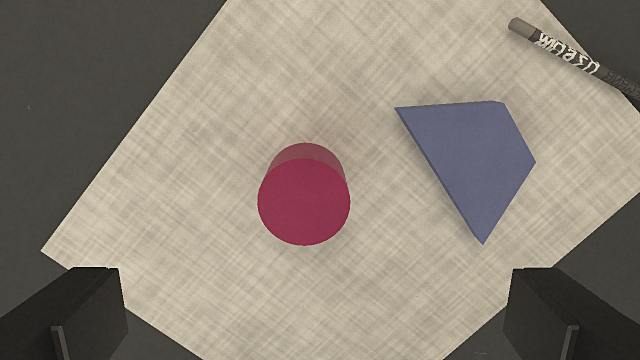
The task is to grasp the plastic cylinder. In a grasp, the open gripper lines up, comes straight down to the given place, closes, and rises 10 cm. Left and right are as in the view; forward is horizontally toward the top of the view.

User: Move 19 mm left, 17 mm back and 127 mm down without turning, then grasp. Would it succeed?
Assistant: Yes.
